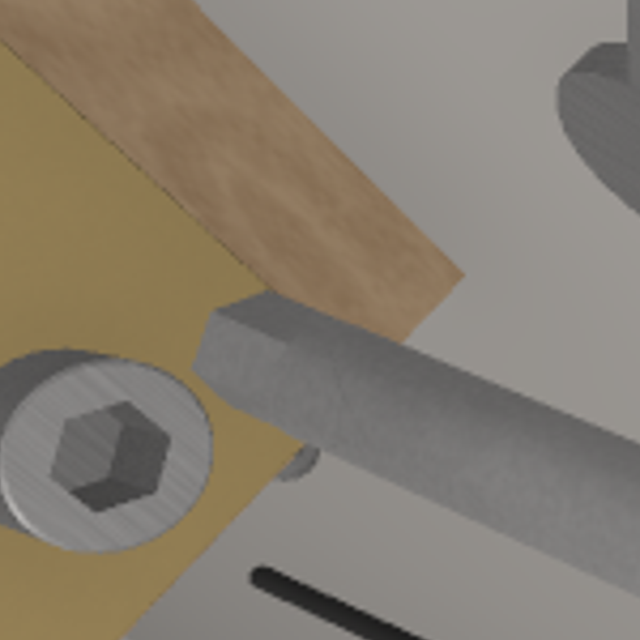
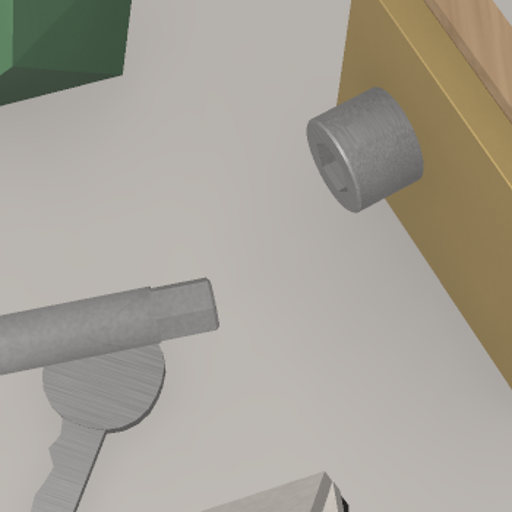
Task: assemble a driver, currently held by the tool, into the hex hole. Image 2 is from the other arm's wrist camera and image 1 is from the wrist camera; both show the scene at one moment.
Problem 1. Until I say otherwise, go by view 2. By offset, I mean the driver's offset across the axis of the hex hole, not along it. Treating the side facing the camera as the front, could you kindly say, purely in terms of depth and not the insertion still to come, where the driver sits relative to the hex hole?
Behind it
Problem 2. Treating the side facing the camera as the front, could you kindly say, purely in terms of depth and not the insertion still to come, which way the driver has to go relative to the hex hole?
Toward the front
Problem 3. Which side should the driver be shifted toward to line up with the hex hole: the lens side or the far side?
the lens side
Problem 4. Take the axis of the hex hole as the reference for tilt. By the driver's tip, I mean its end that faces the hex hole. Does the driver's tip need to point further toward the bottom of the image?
No
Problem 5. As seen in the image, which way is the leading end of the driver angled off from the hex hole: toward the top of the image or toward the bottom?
bottom
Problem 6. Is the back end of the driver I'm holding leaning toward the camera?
No.
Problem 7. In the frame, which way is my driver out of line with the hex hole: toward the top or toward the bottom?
bottom
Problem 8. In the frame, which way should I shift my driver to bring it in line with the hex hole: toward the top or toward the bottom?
top
